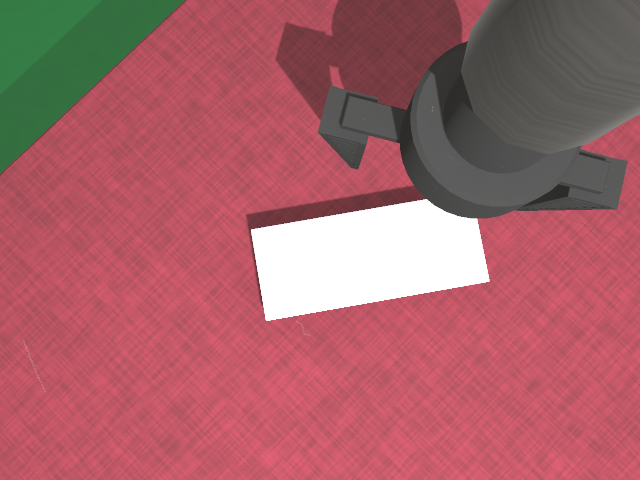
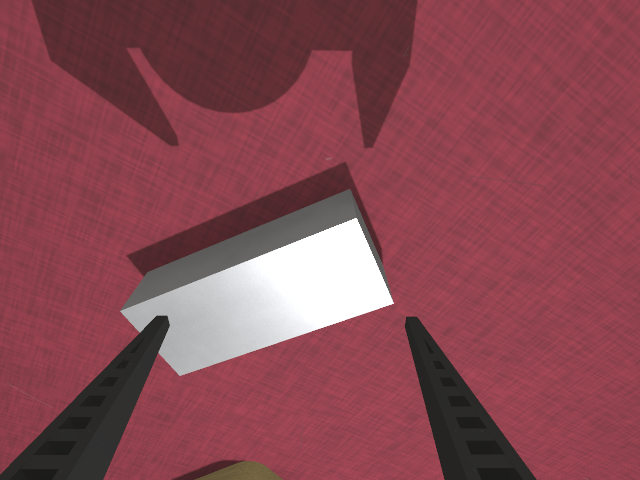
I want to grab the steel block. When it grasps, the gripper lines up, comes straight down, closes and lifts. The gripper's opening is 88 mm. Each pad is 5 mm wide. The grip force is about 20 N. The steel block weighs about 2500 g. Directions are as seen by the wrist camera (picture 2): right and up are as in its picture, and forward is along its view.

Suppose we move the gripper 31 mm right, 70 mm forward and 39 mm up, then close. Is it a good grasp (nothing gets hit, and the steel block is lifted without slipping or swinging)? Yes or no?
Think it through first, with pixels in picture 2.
Open fingertips: (276, 223) and (431, 224)
Their height above the table: 16 mm
Way in: a finger hits the steel block at (272, 251).
Answer: No

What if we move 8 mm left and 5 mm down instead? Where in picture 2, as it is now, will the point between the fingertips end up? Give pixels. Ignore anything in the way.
(264, 335)

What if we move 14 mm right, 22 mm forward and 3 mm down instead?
(325, 316)
